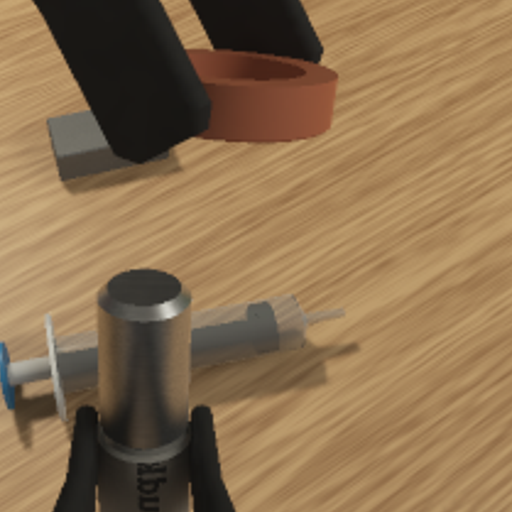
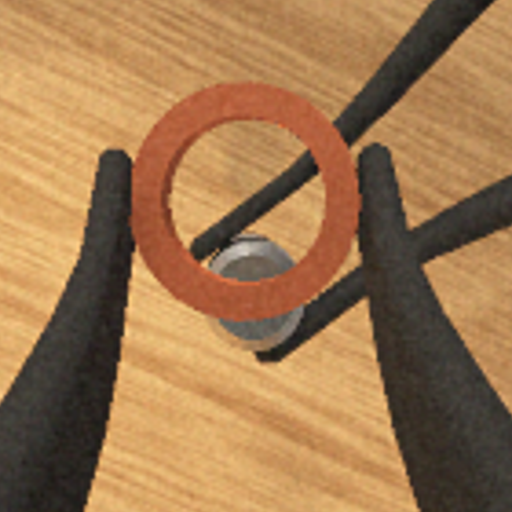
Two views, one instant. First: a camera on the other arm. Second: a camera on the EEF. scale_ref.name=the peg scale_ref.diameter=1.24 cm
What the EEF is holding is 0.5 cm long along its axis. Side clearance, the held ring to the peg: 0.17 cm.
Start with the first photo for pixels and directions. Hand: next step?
Swing the held ring's tail end 3° left and 5° towards the camera, pivoting on its leading end. Shift the held ring 9 mm left and 5 mm away from the camera. Then guide it straight on.
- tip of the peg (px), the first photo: (144, 286)
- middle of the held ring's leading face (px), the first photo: (226, 116)
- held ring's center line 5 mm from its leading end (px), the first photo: (230, 70)
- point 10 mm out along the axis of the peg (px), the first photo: (144, 216)
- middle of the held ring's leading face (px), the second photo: (248, 199)
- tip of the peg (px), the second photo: (252, 297)
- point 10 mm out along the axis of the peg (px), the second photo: (253, 302)
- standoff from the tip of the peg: 25 mm
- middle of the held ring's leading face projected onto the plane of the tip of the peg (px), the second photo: (248, 203)
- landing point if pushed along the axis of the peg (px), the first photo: (217, 310)
